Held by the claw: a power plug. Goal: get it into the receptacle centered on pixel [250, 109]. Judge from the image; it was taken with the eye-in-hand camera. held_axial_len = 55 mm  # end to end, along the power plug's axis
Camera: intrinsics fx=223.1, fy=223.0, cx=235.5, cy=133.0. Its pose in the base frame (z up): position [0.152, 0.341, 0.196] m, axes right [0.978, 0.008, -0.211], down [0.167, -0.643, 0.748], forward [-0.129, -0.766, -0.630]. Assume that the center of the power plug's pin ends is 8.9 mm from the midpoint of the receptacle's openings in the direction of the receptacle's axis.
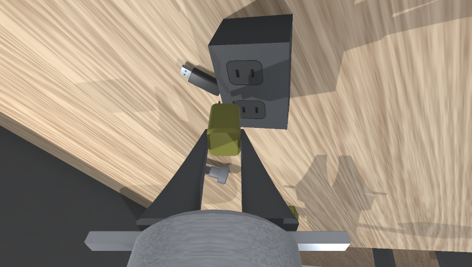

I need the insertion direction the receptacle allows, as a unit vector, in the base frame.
[0.00, 0.00, -1.00]

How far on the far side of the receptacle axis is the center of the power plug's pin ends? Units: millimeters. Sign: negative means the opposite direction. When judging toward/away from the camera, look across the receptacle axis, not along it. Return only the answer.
-7

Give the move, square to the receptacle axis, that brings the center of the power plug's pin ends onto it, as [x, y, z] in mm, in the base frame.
[20.9, -11.7, 0.0]

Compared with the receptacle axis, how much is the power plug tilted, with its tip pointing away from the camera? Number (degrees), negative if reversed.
12

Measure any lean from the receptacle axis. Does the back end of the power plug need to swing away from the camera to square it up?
Yes

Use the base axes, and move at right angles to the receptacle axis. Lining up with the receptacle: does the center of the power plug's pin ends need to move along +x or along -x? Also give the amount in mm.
21 mm +x

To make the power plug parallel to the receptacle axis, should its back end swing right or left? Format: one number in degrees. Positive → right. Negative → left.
-10

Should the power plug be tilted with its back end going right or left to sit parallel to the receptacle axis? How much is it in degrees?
10 degrees left

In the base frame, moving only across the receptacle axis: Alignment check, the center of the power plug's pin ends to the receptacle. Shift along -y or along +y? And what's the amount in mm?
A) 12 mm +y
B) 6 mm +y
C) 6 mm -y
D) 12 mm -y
D

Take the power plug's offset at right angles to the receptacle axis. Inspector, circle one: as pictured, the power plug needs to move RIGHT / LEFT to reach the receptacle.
Right
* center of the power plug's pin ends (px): (226, 103)
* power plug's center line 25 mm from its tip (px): (225, 120)
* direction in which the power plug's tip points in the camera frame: [0.00, -0.64, 0.76]
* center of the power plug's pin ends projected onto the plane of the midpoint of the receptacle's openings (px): (228, 97)
